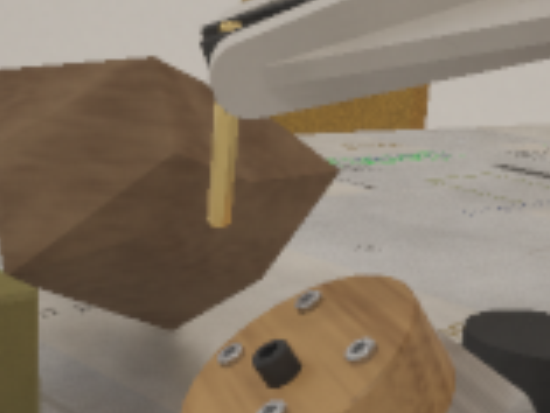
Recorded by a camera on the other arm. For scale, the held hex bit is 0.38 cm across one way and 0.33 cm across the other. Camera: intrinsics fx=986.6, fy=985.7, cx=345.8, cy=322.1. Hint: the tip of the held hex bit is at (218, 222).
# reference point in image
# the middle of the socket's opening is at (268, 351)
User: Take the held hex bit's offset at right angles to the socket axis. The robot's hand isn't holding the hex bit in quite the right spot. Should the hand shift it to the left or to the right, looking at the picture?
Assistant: It should shift it to the left.
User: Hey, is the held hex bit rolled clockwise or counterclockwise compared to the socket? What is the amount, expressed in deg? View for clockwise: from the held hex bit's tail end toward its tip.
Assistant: Hard to tell from this view: probably between 23.0 degrees clockwise and 46.0 degrees counterclockwise. A closer look or another angle would help.
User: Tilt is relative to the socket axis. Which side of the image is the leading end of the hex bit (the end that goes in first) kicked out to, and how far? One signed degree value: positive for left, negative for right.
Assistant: 31.4°
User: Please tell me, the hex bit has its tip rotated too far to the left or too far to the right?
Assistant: Too far to the left.
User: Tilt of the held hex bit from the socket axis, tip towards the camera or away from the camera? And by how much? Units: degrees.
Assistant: away, 18.0 degrees
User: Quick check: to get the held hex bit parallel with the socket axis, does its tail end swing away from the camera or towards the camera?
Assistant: away
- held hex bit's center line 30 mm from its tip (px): (231, 43)
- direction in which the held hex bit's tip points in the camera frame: [-0.13, 0.81, 0.57]
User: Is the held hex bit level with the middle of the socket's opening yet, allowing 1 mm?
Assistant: no
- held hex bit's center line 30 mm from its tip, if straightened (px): (112, 60)
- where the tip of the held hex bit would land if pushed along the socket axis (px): (293, 337)
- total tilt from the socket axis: 35.8 degrees
